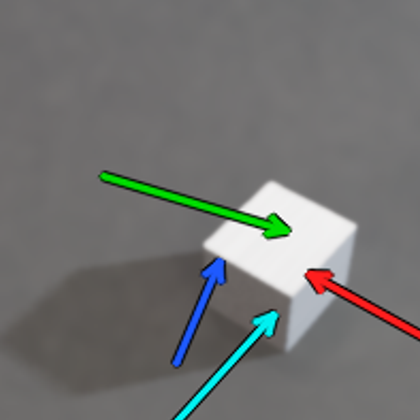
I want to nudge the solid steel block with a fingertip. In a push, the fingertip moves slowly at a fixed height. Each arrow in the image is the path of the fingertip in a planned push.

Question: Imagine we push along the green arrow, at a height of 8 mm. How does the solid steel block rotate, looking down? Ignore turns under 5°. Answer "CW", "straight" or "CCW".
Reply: CW
